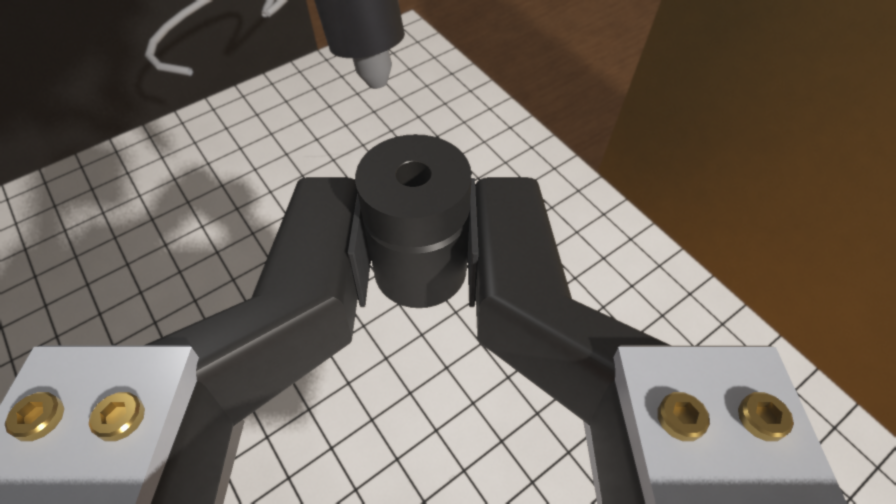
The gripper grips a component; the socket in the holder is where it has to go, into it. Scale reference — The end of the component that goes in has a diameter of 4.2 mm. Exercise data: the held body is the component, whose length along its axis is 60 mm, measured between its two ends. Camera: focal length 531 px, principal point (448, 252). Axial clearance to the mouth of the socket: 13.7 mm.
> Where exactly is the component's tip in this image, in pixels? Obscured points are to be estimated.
(378, 84)
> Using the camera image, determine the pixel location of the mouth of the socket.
(413, 173)
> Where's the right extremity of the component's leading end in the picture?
(387, 82)
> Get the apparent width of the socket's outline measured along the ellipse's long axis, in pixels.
35
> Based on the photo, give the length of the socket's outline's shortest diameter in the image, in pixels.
25
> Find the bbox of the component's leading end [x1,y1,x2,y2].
[369, 79, 387, 88]
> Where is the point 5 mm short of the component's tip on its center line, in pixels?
(367, 41)
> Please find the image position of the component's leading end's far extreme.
(378, 80)
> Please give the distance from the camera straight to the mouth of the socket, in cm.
7.3 cm
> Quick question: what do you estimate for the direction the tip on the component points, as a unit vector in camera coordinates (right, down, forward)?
[0.15, 0.71, 0.69]
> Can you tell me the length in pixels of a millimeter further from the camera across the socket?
5.3
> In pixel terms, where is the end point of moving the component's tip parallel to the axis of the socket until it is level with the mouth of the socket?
(388, 169)
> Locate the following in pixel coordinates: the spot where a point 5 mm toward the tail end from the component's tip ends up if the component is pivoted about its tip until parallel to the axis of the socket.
(373, 44)
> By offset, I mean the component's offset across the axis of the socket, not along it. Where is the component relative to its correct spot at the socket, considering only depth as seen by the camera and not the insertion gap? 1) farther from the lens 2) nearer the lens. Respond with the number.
1
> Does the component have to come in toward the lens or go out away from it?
in
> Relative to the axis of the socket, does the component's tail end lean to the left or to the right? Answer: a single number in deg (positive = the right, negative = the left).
-7
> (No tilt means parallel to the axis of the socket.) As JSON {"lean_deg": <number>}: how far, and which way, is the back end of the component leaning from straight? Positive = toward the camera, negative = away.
{"lean_deg": -10}
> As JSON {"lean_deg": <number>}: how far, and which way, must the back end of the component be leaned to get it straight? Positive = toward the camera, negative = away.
{"lean_deg": 10}
